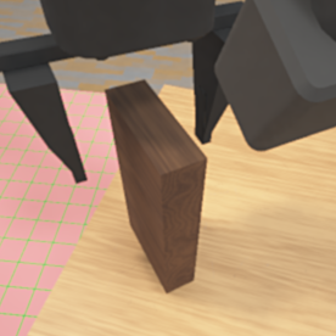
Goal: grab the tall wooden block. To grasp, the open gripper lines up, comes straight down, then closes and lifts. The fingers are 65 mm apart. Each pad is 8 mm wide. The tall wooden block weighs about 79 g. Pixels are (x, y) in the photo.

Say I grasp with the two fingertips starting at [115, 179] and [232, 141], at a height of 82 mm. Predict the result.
It's held firmly, and lifts cleanly.
